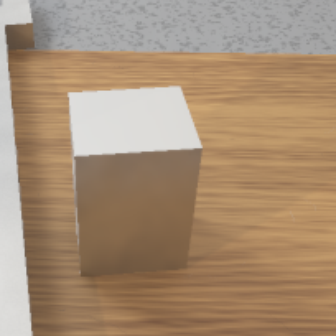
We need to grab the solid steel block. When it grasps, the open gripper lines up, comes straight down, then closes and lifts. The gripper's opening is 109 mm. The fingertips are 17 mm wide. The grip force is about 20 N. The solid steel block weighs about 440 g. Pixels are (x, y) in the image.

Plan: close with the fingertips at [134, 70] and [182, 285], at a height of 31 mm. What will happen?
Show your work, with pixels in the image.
Way in: clear.
The fingers overlap it by 18 mm from their tips.
Width at the pads: 32 mm
Once gripped, the pads press on it head-on.
Weight: about 440 g
Center of mass: [129, 183], 8 mm horizontally from the middle of where it's gripped
The pads can hold that.
Answer: It's held firmly, and lifts cleanly.
